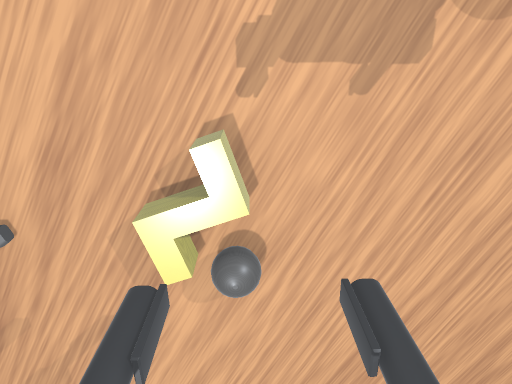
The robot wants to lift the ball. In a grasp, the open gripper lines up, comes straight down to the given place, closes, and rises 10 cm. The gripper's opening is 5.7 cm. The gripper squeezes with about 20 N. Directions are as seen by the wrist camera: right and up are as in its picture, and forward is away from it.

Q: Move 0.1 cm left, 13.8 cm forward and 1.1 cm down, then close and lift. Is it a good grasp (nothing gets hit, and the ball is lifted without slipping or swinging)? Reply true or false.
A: false

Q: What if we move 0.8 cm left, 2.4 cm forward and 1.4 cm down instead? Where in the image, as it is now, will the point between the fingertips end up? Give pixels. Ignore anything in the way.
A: (235, 308)

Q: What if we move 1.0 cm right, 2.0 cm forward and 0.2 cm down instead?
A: (279, 281)

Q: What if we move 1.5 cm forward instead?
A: (254, 279)

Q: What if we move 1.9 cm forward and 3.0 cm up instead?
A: (254, 201)

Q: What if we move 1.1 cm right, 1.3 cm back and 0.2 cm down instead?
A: (290, 312)

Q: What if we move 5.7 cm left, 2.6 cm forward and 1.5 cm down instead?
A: (116, 310)

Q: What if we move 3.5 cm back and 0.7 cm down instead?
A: (253, 368)

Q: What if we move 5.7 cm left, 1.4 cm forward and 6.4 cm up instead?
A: (101, 108)
